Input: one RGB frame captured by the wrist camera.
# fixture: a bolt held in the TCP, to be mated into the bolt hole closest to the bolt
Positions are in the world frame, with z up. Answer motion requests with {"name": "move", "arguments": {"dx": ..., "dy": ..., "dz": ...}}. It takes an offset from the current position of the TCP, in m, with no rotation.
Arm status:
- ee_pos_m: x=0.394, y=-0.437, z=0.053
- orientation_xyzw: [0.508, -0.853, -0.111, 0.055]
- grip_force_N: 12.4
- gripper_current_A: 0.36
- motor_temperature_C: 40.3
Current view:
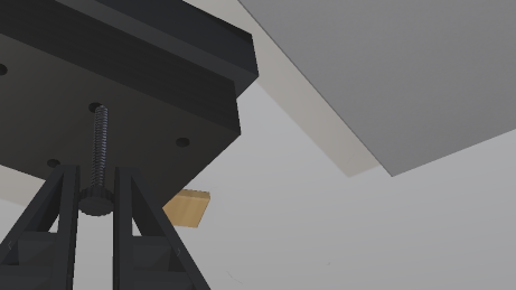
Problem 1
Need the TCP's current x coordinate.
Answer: 0.394 m
